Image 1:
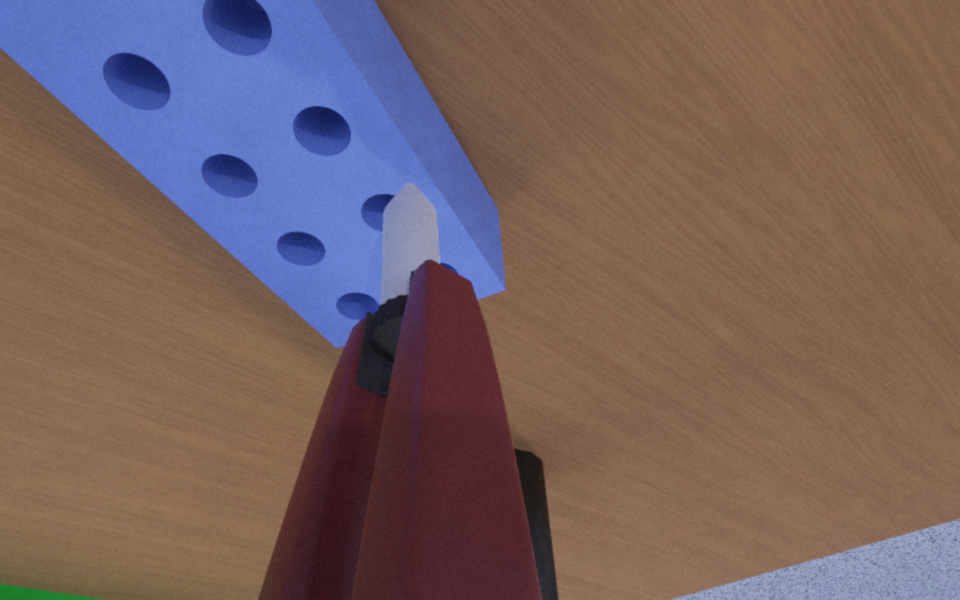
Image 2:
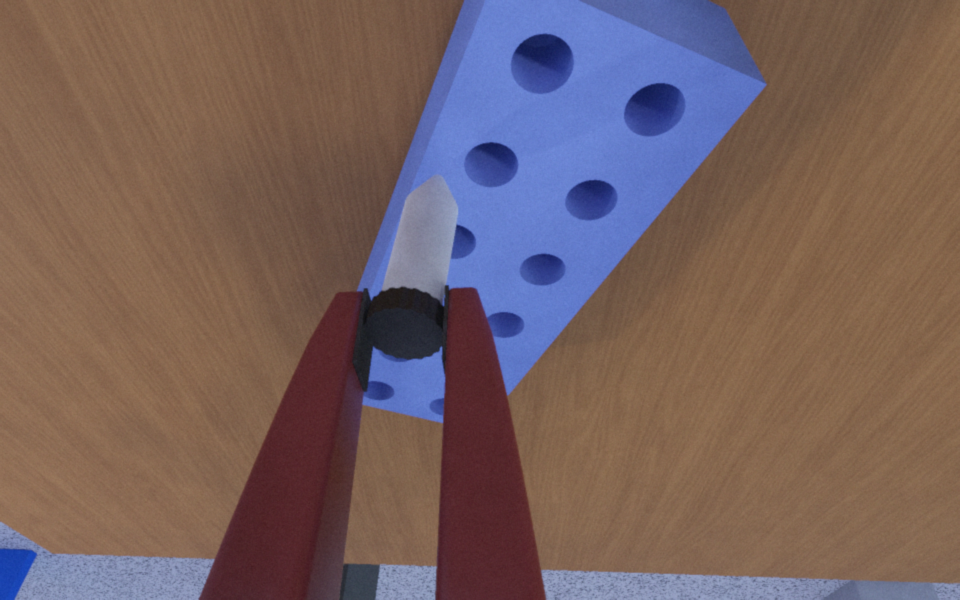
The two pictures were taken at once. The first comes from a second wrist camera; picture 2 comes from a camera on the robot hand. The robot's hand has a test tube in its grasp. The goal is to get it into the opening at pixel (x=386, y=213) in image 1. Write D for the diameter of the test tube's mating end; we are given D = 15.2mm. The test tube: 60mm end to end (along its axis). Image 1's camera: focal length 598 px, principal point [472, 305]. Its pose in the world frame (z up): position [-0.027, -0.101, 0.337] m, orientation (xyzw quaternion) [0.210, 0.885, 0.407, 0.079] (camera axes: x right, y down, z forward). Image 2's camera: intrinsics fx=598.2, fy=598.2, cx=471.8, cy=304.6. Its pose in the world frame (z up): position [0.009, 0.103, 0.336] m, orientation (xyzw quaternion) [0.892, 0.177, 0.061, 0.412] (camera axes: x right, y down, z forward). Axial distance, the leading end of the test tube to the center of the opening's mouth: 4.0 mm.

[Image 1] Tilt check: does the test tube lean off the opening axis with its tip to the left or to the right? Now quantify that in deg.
left, 2.7°

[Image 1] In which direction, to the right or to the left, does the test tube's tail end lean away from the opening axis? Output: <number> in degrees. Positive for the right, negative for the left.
2.7

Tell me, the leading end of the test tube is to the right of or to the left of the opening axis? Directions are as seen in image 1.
right

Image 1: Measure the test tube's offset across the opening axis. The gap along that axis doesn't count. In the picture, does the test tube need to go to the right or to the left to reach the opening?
It needs to go to the left.

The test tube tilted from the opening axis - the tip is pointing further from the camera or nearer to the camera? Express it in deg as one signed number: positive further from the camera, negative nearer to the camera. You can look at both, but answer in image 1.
1.9

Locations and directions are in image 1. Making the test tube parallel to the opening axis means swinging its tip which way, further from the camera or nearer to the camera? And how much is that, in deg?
nearer, 1.9°

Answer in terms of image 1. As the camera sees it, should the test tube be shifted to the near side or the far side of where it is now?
the far side

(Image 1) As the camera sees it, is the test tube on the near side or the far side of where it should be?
the near side
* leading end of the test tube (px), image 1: [409, 187]
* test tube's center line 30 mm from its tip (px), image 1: [411, 255]
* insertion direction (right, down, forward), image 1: [-0.03, -0.75, 0.66]
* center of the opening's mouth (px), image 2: [491, 165]
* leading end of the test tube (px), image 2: [437, 179]
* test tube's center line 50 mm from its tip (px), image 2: [410, 304]
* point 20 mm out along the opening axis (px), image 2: [489, 209]
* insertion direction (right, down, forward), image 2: [0.04, -0.76, 0.65]
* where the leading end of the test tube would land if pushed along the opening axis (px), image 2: [438, 171]
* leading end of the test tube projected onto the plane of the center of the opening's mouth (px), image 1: [410, 179]
